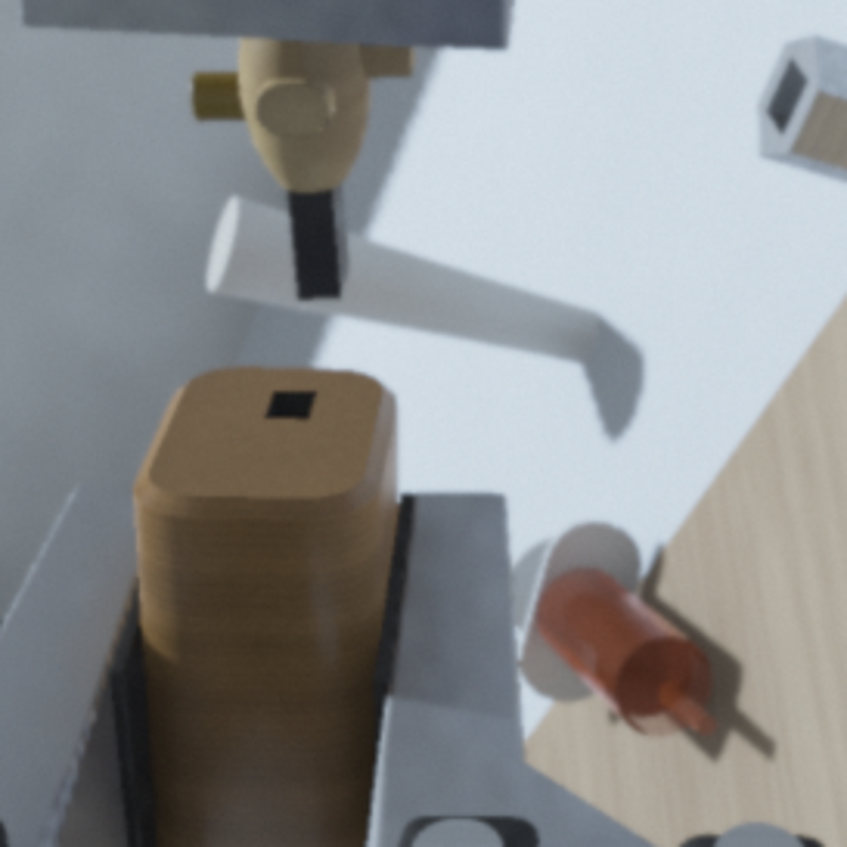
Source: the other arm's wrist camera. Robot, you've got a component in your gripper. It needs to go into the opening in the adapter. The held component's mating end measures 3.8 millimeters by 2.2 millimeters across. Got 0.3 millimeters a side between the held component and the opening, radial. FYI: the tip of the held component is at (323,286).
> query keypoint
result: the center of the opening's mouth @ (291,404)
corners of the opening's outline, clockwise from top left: (273,390), (317,391), (309,419), (263,418)
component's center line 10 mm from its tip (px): (307,97)
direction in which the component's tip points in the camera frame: [0.02, 0.91, 0.41]
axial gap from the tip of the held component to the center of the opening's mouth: 15.8 mm
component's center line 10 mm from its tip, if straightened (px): (319,96)
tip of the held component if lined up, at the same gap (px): (283,163)
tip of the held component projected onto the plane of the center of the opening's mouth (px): (330,559)
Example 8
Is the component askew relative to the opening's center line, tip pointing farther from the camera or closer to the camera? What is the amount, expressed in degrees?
farther, 1 deg
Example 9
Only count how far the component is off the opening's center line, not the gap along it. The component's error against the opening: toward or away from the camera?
Toward
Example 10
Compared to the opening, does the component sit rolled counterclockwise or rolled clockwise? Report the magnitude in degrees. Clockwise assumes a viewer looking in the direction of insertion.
0 deg
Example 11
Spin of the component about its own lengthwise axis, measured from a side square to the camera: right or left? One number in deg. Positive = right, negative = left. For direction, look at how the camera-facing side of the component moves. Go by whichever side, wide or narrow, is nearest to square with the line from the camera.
-8
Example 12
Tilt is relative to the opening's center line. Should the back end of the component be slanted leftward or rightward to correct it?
It should be slanted rightward.
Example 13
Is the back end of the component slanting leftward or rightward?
It slants leftward.
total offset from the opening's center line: 20.3 mm
